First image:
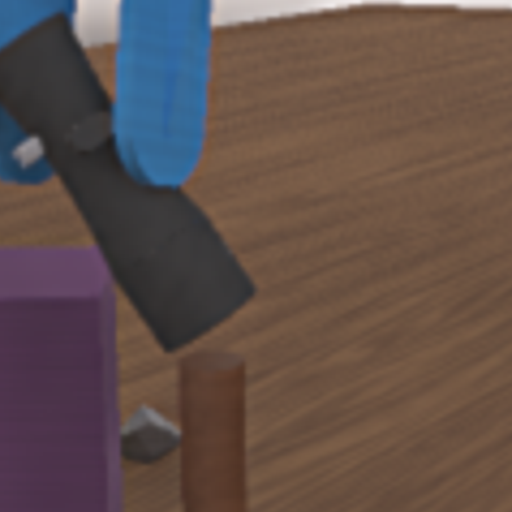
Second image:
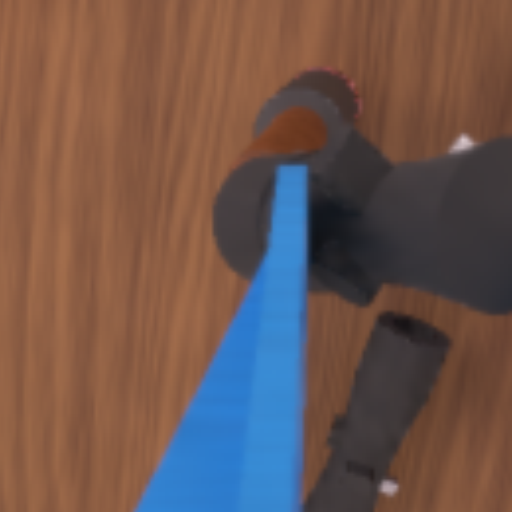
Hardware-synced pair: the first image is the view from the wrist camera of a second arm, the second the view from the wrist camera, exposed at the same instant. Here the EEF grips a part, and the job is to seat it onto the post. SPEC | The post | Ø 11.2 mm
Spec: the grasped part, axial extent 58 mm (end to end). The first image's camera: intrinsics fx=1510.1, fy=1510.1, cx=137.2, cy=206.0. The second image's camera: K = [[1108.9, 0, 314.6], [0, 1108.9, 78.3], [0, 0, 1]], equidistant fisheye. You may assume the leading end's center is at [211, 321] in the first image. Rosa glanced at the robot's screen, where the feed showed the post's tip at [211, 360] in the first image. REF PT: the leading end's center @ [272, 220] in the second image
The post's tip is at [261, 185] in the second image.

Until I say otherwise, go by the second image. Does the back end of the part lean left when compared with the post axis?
no

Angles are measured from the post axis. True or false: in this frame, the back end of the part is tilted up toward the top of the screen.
True

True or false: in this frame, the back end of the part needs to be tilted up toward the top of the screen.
False

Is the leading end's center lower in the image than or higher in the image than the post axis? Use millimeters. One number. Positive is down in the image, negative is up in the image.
4

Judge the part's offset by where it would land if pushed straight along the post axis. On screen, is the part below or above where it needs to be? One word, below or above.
below

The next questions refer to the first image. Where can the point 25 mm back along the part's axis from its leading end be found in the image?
[127, 200]

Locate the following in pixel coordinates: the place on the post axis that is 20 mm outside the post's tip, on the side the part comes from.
[208, 244]

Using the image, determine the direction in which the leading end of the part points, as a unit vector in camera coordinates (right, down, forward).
[0.57, 0.82, 0.04]

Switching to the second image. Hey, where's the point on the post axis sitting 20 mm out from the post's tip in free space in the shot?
[240, 214]

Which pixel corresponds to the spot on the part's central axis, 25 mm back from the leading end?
[354, 222]

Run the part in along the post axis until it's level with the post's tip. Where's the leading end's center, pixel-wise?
[276, 212]

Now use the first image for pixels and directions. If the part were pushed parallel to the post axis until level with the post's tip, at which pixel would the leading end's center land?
[212, 351]
